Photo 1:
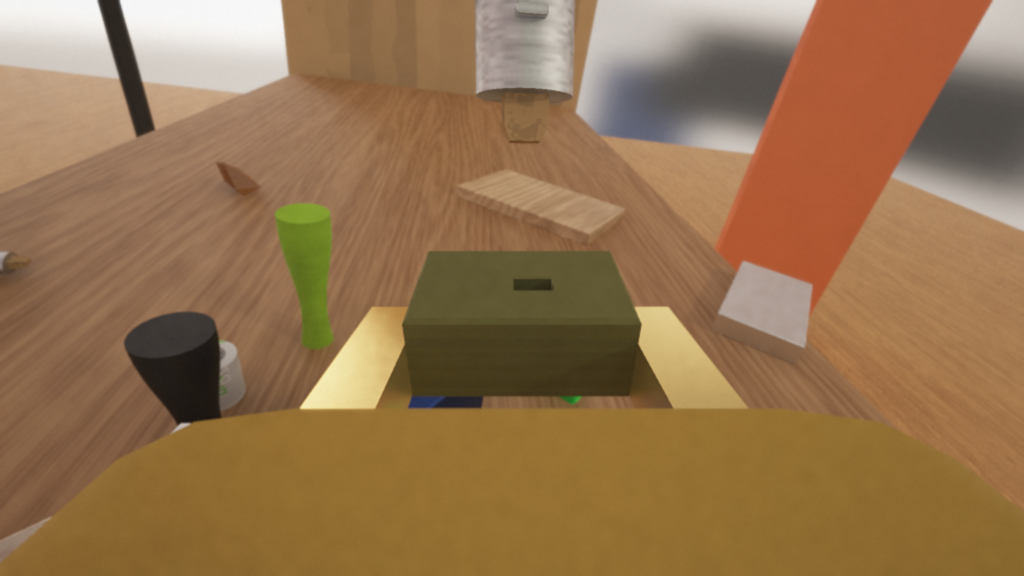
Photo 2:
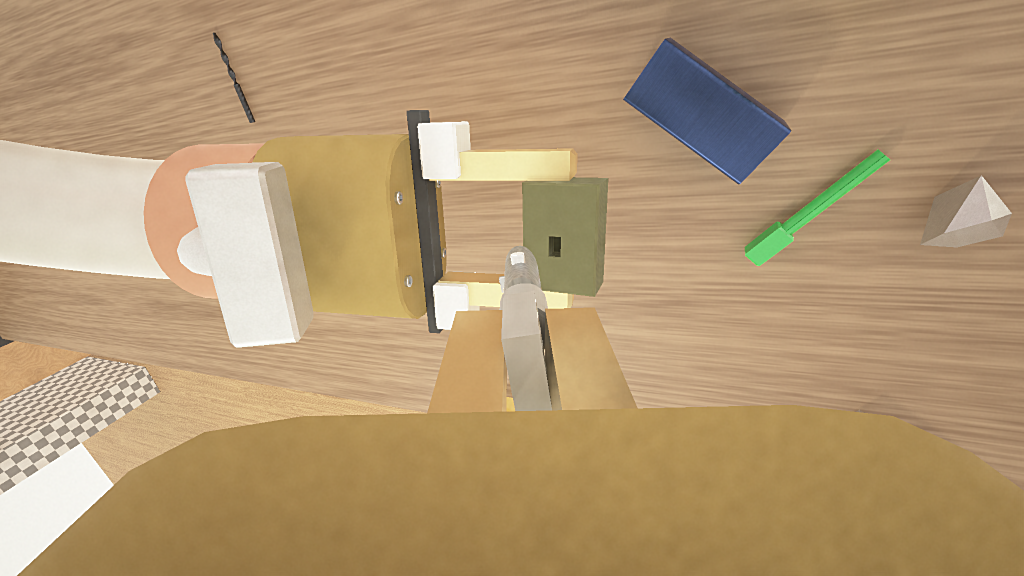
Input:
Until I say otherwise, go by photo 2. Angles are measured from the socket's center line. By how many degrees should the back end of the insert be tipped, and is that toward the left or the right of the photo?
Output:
21°, toward the left.
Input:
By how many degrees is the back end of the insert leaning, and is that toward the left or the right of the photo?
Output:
21°, toward the right.
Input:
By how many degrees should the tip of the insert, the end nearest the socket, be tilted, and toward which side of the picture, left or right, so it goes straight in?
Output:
21° to the right
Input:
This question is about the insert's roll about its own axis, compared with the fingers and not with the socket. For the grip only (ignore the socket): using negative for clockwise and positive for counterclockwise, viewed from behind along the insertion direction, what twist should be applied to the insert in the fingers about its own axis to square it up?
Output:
-8°
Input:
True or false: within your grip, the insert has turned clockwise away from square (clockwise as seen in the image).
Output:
False
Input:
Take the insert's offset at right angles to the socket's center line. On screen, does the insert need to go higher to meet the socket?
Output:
No
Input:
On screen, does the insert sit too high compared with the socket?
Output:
Yes
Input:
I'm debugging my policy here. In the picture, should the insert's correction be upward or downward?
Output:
Downward
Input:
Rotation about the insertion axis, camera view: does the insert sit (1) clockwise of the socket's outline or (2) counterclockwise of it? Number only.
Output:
2
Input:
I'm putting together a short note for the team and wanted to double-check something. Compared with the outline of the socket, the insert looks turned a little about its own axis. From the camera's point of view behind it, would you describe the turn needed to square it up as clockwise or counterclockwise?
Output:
Clockwise
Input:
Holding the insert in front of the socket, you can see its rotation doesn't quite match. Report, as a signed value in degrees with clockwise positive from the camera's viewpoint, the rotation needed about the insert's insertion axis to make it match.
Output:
+8 degrees
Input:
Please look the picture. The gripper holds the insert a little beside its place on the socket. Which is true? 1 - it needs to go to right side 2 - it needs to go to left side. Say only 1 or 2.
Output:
1
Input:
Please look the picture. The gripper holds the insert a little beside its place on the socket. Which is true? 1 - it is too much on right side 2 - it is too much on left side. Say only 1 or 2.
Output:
2
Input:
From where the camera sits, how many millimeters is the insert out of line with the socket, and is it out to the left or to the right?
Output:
3.1 mm, to the left
